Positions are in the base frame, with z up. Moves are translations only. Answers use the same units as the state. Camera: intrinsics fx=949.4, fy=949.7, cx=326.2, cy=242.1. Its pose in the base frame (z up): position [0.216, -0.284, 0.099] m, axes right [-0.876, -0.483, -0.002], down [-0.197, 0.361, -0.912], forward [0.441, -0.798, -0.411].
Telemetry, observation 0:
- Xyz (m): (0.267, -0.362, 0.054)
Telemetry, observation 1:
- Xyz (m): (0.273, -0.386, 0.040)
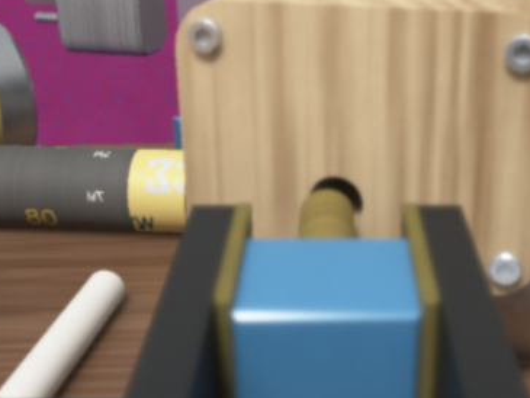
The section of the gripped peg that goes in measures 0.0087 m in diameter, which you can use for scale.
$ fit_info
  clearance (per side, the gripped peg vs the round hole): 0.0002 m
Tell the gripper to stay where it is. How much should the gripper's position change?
(0.000, 0.000, 0.000)
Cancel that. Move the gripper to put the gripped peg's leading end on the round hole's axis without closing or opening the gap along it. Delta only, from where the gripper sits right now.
(0.000, 0.000, 0.000)
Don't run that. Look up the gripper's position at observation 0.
(0.267, -0.362, 0.054)
